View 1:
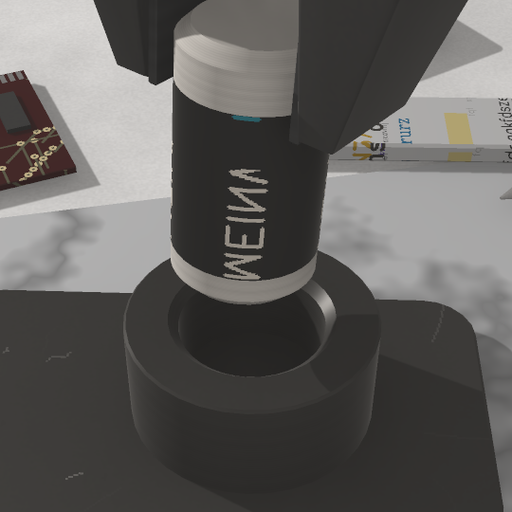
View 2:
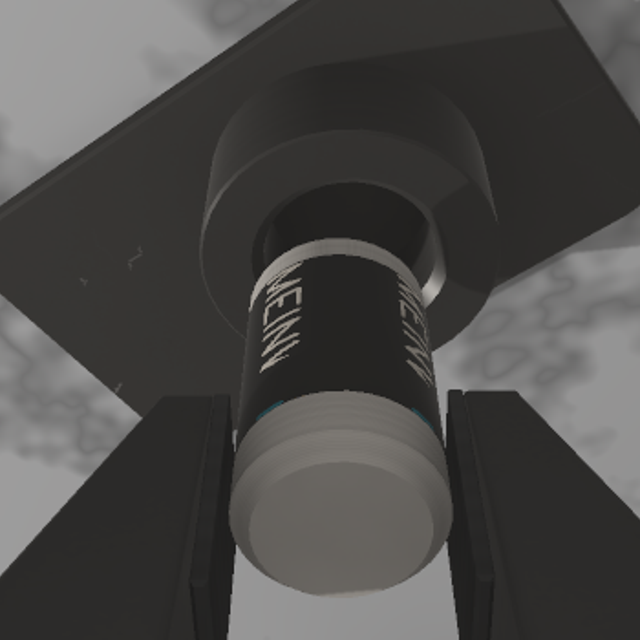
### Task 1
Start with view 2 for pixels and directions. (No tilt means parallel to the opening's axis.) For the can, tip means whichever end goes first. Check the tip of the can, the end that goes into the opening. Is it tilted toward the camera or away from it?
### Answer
Away from it
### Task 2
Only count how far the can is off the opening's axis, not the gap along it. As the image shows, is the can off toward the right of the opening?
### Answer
No
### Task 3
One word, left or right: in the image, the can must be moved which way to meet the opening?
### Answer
right
